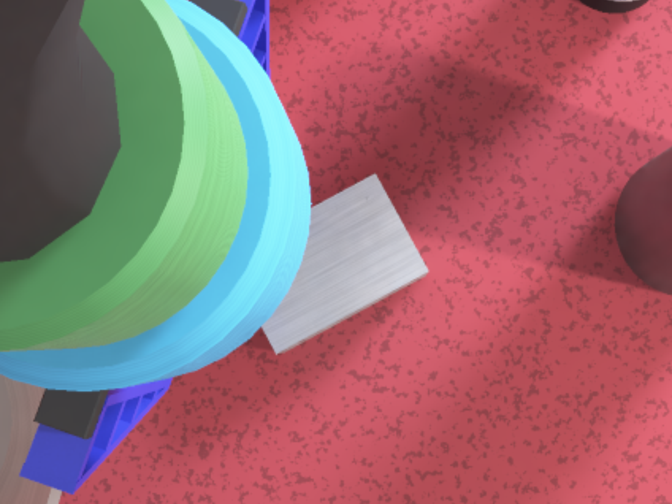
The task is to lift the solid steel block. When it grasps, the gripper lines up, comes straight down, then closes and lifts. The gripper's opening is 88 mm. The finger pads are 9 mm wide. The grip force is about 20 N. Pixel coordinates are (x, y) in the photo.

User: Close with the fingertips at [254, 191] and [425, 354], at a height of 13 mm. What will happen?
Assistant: It's held firmly, and lifts cleanly.
